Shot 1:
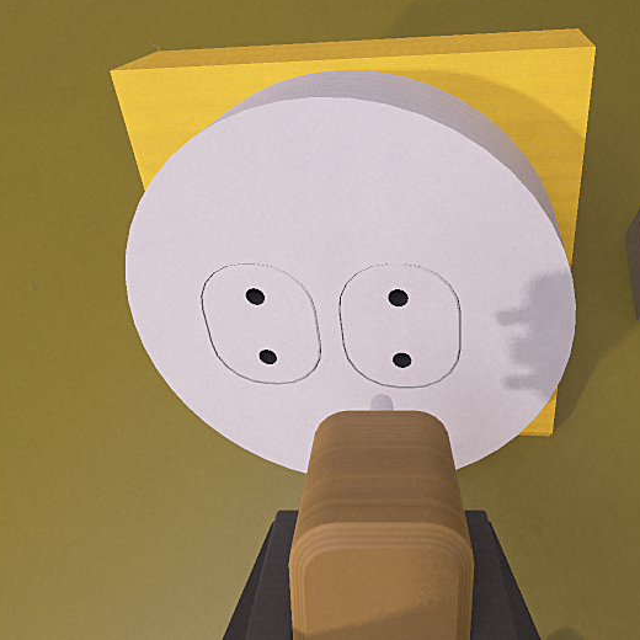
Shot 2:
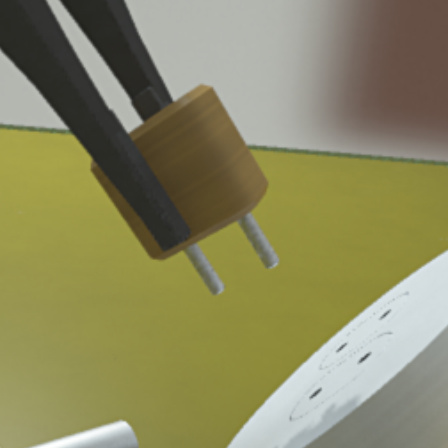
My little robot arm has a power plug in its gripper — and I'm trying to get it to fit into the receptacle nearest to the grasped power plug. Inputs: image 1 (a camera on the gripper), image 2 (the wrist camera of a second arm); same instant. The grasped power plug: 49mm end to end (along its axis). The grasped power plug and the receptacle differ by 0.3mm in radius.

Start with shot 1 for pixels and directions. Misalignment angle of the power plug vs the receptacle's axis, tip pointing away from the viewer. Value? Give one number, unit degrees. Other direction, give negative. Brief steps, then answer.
Tip at [381, 445]
30 mm back along its center line: [381, 549]
If it were straight, that would be at [357, 583]
The difference has a component of 30.6 px toward the viewer
At about 3.87 px/mm, that's 30.6 / 3.87 = 7.9 mm
Its back end leans asin(7.9 / 30) = 15° that way, so its tip points away from the viewer
=> 15

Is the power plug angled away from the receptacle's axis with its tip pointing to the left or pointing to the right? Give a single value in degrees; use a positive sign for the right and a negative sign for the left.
-5

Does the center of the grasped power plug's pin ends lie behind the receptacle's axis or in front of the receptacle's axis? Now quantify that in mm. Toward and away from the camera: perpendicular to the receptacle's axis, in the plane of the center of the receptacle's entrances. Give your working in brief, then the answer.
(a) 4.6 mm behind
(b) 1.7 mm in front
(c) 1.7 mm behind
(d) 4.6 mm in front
Shot 1: tip at [381, 445], receptacle at [400, 330]
Shot 2: tip at [245, 278], receptacle at [339, 376]
Let g be the gap along the axis, d the offset away from shot 1's camera, and s the offset to the right in shot 1
s ≈ 0.5 mm
In shot 1 it looks 23.4 mm out along the axis: 0.57 g + 0.82 d = 23.4
In shot 2 it looks 37.9 mm out along the axis: 0.98 g + 0.11 d - 0.15 s = 37.9
Solving: g = 38.6 mm, d = 1.7 mm
=> c

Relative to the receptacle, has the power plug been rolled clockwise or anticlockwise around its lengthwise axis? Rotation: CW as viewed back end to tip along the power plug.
clockwise

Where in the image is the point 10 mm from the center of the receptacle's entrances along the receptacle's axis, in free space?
[395, 353]

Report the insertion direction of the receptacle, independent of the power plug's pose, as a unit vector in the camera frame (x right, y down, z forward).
[0.13, -0.53, 0.84]

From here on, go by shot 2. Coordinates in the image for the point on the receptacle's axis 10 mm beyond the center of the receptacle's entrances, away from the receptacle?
[316, 350]

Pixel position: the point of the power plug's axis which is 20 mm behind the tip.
[207, 217]

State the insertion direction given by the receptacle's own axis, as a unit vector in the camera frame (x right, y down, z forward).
[0.67, 0.74, 0.11]

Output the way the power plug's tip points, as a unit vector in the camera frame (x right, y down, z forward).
[0.53, 0.77, 0.35]

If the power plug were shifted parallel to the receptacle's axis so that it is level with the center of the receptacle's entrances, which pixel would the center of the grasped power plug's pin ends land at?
[335, 379]

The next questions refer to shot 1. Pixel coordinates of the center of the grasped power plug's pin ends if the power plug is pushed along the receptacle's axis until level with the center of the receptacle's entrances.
[401, 335]

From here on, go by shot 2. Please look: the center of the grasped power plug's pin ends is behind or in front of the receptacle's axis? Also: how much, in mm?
behind, 0.6 mm
